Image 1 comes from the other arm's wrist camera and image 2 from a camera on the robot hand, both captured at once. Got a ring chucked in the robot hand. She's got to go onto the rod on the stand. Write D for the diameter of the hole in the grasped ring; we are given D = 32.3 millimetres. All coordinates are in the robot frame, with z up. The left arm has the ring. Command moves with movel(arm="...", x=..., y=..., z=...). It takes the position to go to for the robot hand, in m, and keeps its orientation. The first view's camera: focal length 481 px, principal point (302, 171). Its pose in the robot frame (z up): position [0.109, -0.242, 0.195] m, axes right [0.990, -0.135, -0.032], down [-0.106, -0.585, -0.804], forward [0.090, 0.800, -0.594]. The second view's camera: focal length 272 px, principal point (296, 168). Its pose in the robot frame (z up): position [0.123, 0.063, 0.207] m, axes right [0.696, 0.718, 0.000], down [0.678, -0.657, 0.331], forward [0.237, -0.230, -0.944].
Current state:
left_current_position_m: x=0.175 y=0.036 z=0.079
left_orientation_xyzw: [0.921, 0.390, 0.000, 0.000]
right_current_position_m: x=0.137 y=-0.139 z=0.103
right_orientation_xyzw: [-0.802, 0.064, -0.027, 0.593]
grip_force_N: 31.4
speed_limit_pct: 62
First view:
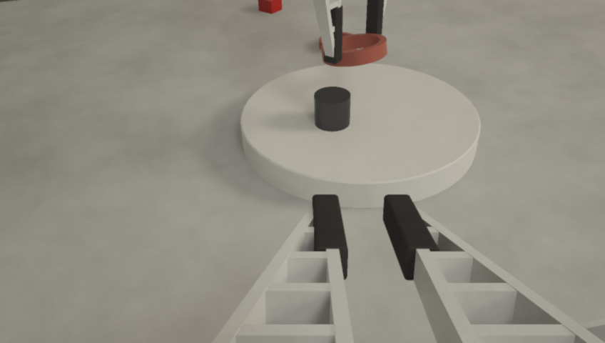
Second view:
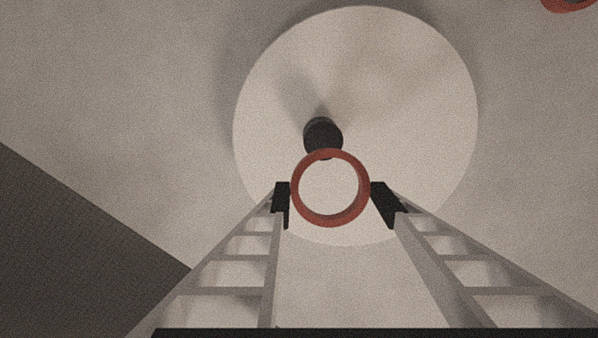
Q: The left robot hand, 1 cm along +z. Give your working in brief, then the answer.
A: Now at x=0.175 y=0.036 z=0.079
Move by x=0.000 y=0.000 z=0.010
x: 0.175 + 0.000 = 0.175
y: 0.036 + 0.000 = 0.036
z: 0.079 + 0.010 = 0.089
Answer: movel(arm="left", x=0.175, y=0.036, z=0.089)
